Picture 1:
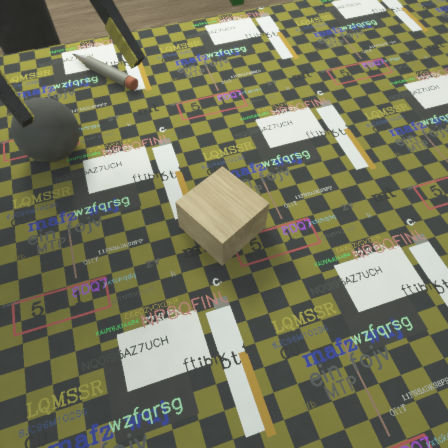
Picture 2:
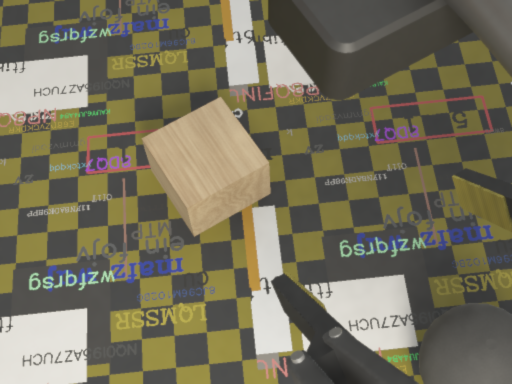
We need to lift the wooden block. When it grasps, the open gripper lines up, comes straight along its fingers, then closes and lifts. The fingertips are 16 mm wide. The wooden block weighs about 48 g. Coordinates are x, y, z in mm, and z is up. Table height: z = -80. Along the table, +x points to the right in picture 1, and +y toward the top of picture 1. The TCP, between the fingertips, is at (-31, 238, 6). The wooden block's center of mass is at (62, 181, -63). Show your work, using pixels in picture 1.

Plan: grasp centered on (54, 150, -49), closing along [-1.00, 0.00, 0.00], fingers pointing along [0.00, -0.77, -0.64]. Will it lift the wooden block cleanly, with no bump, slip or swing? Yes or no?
Open fingertips: (150, 241) and (268, 241)
Their height above the table: 31 mm
Way in: clear.
The fingers overlap it by 13 mm from their tips.
They meet a corner or a slope.
That's too steep for friction to hold.
Answer: No
